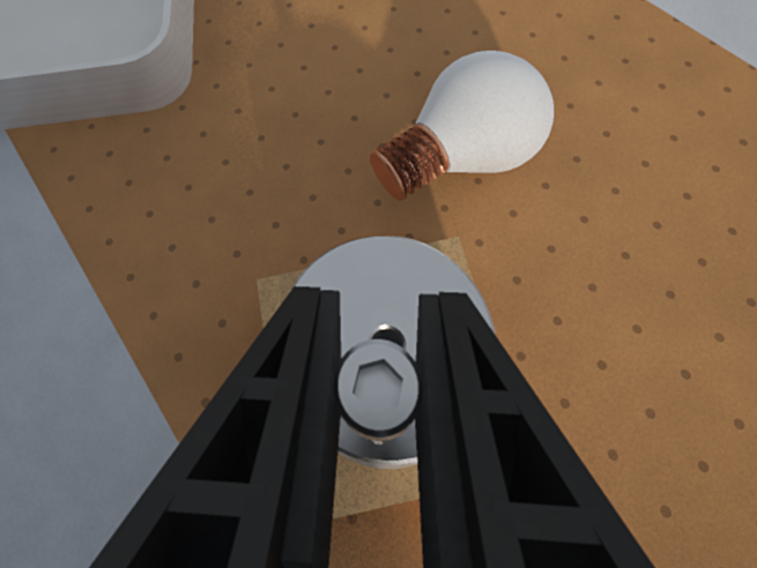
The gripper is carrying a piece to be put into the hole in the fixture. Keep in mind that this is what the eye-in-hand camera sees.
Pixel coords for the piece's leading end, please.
(377, 424)

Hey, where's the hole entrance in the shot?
(386, 344)

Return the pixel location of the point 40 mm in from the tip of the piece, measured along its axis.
(377, 390)

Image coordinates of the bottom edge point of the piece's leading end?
(378, 444)

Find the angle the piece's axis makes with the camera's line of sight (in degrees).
5°

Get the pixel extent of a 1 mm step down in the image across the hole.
5.7

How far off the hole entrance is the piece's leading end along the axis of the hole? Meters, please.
Unclear when looking along the axis: about 0.0000 to 0.0070 m. A side view would settle it.

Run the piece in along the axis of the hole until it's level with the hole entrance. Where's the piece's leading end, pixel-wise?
(377, 426)

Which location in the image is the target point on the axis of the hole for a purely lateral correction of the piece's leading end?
(387, 339)

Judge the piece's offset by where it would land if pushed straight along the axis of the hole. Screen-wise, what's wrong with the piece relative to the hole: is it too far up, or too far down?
It's too far down on the screen.

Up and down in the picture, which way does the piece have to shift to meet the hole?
Up
